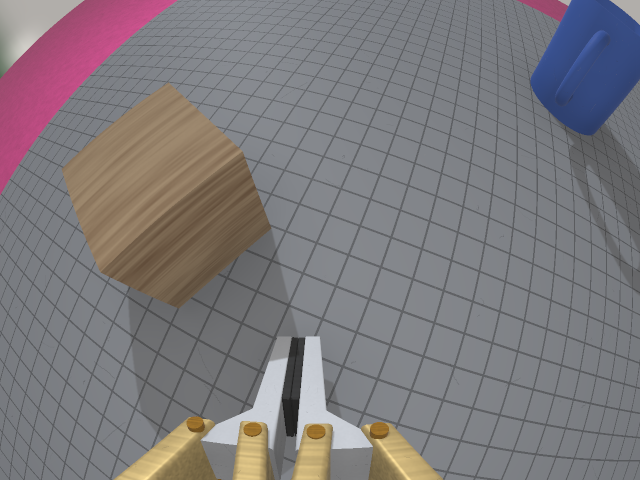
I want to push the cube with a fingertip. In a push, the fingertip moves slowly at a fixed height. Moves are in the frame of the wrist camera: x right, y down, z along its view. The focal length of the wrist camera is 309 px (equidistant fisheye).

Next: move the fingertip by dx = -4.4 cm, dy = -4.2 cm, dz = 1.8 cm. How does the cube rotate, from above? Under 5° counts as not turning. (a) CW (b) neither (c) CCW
b

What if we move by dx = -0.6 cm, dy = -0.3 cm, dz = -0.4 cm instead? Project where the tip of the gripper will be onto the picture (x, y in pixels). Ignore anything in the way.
[283, 351]

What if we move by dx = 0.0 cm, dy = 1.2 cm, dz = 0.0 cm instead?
[300, 383]

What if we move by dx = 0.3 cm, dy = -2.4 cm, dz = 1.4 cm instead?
[309, 289]

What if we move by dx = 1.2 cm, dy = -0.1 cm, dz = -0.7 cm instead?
[331, 361]
